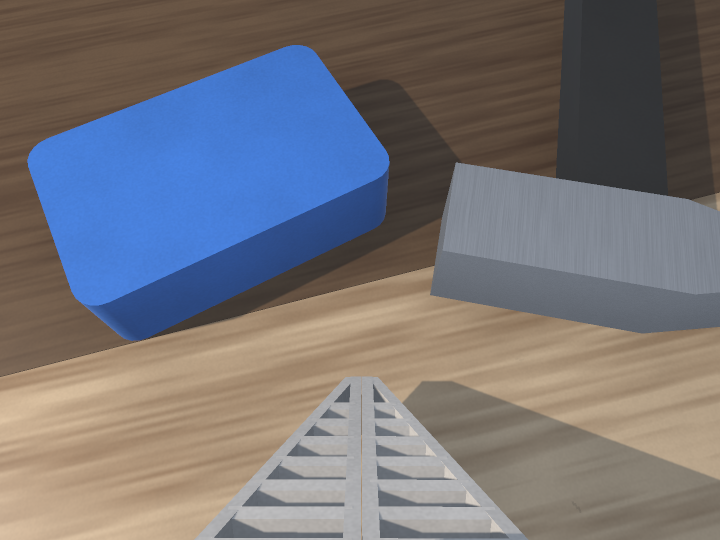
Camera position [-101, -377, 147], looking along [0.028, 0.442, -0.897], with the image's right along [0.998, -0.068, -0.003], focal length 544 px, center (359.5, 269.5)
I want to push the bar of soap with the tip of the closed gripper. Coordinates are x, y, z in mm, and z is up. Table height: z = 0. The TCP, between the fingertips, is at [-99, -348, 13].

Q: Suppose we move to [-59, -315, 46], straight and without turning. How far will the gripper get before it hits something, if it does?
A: All the way
